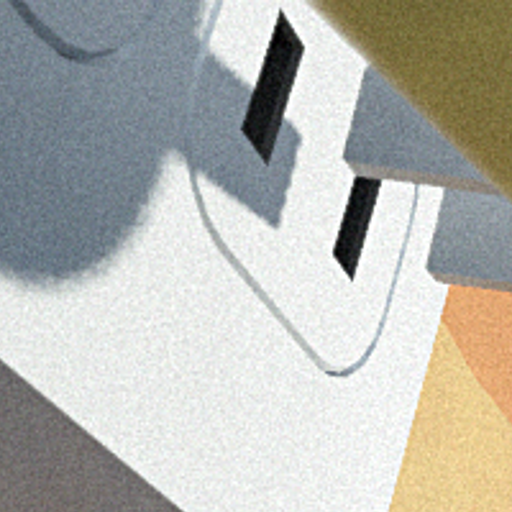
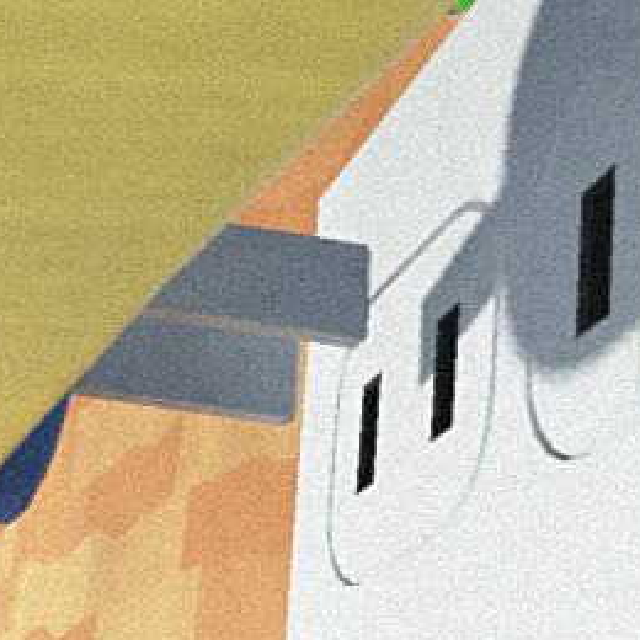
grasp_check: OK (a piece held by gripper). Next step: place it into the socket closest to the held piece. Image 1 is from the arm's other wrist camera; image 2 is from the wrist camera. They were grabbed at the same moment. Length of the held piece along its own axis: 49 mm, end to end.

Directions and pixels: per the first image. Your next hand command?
Roll the piece 4 degrees clockwise, as seen from its rear end. Move the piece 0.7 mm toward the top of the picture and 3.6 mm further from the camera. Then guide it straight in.
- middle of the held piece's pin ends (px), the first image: (398, 177)
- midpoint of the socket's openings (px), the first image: (318, 153)
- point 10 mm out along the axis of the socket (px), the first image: (485, 177)
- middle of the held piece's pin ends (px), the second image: (330, 341)
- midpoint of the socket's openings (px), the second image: (404, 404)
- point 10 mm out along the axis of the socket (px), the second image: (259, 383)
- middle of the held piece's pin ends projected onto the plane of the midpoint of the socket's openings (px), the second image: (423, 355)
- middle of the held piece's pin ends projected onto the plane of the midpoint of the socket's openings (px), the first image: (289, 162)
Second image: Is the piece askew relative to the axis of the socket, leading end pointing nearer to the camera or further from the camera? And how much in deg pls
0 degrees
